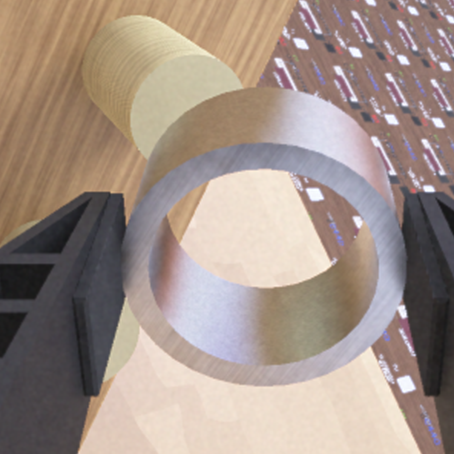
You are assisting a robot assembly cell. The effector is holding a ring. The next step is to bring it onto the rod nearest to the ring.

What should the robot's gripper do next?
Tilt the ring's tail end 26° right and 2° up in the image, pivoting on its leading end. Shift the ring 8.1 mm up in the image. Then slide it straight on.
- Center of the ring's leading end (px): (265, 203)
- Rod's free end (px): (189, 114)
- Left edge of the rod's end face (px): (130, 124)
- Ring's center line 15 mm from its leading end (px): (264, 251)
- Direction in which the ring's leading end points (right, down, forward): [0.00, -0.44, 0.90]
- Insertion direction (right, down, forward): [-0.44, -0.36, 0.82]
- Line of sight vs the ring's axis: 28°
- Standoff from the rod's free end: 23.6 mm
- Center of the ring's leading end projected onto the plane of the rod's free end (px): (209, 153)
